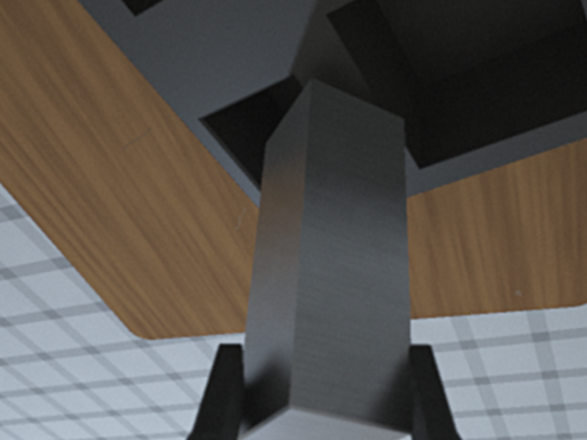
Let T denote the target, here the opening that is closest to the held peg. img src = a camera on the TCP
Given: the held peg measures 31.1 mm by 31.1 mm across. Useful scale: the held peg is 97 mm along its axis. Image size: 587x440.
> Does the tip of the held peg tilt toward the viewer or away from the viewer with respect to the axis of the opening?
toward
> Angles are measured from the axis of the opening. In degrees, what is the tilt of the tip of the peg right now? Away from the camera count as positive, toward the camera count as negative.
-7°
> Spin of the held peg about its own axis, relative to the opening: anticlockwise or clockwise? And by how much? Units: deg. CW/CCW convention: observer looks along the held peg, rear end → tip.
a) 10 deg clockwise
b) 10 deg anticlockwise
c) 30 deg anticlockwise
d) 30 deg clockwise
c
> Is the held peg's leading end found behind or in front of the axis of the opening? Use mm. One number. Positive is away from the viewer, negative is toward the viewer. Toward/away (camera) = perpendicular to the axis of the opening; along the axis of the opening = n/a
-12.5
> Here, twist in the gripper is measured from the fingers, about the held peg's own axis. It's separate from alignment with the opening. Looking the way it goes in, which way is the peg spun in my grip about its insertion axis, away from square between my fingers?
Clockwise
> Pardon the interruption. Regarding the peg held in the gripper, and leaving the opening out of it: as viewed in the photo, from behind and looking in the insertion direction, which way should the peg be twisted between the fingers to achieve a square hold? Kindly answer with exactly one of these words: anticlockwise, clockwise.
anticlockwise
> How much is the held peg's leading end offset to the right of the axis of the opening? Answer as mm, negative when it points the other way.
+16.2
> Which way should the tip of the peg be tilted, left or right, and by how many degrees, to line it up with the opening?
Right, 6 degrees
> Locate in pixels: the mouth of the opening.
x=277, y=141
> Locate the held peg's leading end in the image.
x=333, y=130
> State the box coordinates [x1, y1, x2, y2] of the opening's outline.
[201, 76, 352, 194]
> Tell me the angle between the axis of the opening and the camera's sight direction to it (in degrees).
40
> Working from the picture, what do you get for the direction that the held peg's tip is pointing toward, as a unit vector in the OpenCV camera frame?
[0.03, -0.86, 0.51]
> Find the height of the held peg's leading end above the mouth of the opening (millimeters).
3.7
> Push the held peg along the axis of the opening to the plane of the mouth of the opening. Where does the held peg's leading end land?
x=334, y=122
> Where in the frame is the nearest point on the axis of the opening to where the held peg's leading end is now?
x=275, y=148
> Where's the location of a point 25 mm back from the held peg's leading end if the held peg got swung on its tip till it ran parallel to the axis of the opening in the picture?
x=323, y=185
